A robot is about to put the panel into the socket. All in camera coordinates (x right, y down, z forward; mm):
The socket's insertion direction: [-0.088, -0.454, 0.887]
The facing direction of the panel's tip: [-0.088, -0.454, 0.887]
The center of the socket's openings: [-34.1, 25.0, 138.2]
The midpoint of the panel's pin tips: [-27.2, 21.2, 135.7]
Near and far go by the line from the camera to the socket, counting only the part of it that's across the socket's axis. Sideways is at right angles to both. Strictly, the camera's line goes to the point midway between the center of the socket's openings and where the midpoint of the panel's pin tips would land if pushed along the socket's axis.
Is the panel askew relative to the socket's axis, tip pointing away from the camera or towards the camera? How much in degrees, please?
0°
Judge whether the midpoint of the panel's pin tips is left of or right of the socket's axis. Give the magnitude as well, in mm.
5.6 mm right
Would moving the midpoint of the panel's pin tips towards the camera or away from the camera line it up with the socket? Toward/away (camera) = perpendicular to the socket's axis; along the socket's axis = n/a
away
